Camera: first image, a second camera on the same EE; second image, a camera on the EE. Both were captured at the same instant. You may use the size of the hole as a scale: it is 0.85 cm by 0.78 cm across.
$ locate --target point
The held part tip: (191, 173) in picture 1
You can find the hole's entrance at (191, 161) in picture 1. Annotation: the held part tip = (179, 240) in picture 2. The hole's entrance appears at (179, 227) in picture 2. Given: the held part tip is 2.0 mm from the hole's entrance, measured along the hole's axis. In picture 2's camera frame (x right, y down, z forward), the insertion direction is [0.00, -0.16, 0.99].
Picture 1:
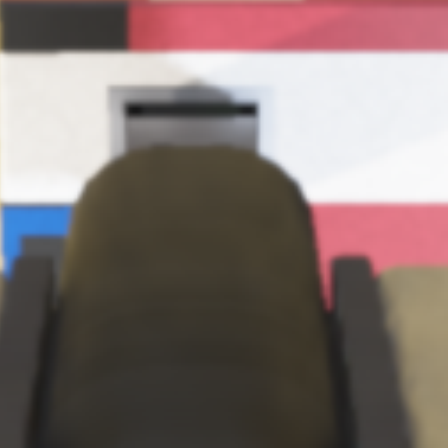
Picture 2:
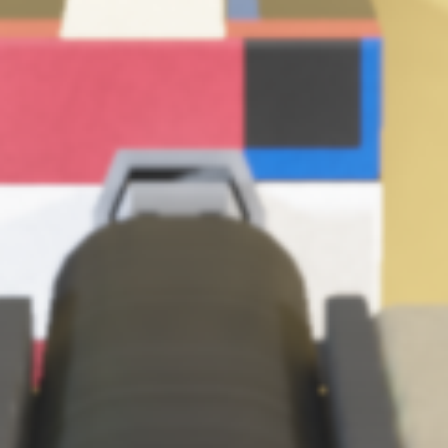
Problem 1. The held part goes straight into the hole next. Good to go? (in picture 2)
Yes. It's lined up and straight, so slide it straight in.
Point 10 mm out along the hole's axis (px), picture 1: (192, 223)
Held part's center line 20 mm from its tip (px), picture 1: (191, 313)
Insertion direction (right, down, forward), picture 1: [-0.01, -0.16, 0.99]
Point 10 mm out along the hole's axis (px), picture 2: (178, 295)
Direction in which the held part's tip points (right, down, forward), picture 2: [-0.01, -0.16, 0.99]
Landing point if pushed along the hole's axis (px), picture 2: (179, 227)
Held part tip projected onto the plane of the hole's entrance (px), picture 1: (191, 161)
